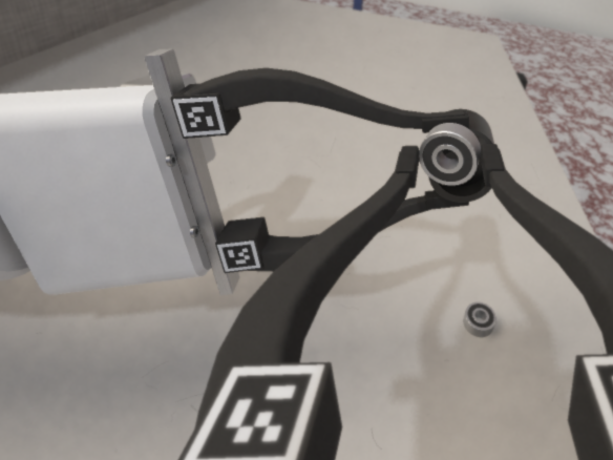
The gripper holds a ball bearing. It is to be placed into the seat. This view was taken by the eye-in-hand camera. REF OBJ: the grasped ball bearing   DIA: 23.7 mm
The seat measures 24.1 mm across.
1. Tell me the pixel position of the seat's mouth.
[462, 173]

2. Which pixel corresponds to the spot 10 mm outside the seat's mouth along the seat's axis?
[463, 185]

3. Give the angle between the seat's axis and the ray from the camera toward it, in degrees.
30°

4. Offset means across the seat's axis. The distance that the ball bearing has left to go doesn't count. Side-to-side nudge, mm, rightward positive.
3.9 mm

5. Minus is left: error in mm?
-3.9 mm

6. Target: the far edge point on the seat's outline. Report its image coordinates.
[464, 196]

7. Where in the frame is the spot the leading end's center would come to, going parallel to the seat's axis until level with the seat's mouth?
[452, 141]

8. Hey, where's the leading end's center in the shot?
[452, 149]

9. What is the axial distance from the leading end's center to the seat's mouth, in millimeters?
8.0 mm

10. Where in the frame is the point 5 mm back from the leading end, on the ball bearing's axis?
[449, 155]

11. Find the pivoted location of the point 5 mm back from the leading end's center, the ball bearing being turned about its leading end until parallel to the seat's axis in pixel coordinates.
[452, 155]

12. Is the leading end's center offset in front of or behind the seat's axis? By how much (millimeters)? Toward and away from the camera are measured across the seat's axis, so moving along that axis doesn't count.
In front, 16.0 mm

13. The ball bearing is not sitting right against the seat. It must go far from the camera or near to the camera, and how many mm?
Far from the camera, by 16.0 mm.

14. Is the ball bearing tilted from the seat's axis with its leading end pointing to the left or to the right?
Right
